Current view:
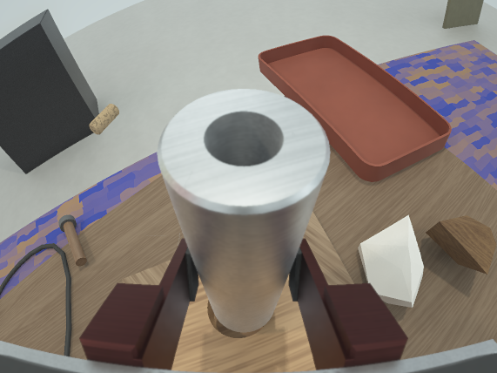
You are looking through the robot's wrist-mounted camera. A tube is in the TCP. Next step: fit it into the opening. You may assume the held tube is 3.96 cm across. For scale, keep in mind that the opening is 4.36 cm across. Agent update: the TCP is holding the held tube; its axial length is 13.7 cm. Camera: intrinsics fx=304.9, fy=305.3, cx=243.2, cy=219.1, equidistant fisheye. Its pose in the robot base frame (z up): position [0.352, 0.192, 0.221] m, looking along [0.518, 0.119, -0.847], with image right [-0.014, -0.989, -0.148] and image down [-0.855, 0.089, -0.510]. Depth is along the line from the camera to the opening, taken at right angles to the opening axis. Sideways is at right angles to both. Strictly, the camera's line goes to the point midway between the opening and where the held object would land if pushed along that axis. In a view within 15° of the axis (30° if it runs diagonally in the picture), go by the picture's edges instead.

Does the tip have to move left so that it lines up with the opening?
yes

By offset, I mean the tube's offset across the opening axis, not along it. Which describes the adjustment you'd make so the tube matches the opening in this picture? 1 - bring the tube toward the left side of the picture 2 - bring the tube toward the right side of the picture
1

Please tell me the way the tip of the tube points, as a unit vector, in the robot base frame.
[0.01, 0.15, -0.99]

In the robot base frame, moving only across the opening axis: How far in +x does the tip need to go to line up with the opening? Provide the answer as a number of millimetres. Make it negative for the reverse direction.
+0.8

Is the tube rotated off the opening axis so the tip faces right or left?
left

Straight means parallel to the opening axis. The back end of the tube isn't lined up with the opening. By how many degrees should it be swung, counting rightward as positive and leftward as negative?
-7°

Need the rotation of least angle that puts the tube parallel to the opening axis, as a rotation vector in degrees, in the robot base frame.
[-8, 1, 0]

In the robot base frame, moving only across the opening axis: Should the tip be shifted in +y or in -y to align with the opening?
+y

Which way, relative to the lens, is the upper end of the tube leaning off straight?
Toward the lens

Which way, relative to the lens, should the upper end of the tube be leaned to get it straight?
Away from the lens

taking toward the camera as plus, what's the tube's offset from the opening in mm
+3.3 mm

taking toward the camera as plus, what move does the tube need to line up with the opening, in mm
-3.3 mm
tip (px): (243, 301)
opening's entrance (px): (238, 306)
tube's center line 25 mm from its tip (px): (243, 289)
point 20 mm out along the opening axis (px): (233, 297)
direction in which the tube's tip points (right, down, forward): [0.00, 0.51, 0.86]
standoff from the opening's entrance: 14.3 mm
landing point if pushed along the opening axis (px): (246, 307)
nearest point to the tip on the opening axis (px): (235, 300)
